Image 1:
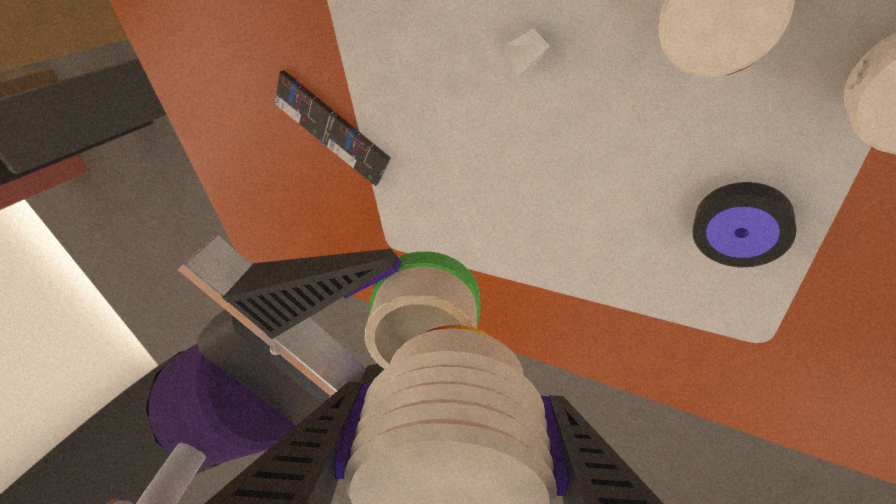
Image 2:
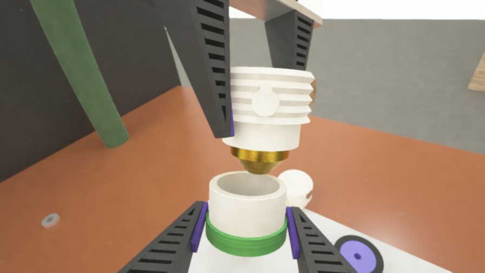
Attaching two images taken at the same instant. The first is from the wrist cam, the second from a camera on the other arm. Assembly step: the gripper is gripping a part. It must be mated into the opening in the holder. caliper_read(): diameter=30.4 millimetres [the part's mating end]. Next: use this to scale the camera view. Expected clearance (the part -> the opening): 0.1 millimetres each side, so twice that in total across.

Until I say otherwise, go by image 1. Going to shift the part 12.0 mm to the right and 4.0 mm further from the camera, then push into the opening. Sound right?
Not yet. That move goes the wrong way. Move the part 12.0 mm to the left and 4.0 mm further from the camera. Then push it straight in.
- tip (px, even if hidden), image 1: (457, 341)
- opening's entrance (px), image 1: (420, 341)
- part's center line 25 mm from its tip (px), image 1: (454, 405)
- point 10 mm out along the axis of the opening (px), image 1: (417, 363)
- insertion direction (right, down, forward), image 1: [0.04, -0.50, 0.87]
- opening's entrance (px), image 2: (248, 182)
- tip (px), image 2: (258, 170)
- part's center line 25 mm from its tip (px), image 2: (261, 123)
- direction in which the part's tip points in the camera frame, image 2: [-0.05, 0.98, 0.20]
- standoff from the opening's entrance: 2.9 mm
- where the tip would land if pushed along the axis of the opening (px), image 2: (257, 175)
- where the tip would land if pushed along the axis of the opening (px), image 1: (458, 335)

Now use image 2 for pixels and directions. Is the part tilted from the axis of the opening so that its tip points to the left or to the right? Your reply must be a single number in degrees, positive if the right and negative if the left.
-1
